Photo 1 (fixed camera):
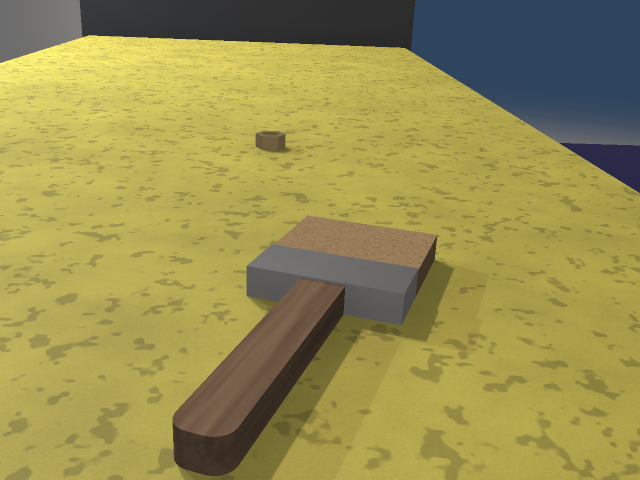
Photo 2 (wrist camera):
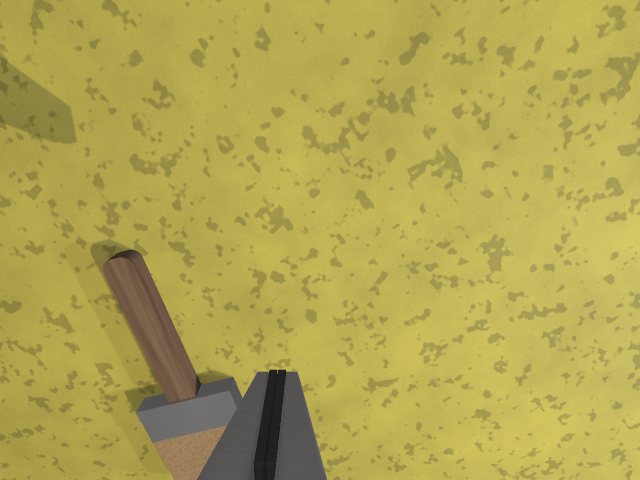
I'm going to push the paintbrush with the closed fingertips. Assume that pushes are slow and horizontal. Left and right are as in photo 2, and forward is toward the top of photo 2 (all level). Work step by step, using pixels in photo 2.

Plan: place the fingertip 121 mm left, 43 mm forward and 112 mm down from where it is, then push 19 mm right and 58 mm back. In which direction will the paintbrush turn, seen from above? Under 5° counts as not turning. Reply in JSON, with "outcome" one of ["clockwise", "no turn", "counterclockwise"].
Center of mass: (189, 402)
Path: (62, 177) to (117, 277)
Looking along the push, its line passes 1 mm right of the center of mass.
That leaves almost no lever to turn it.
Answer: {"outcome": "no turn"}
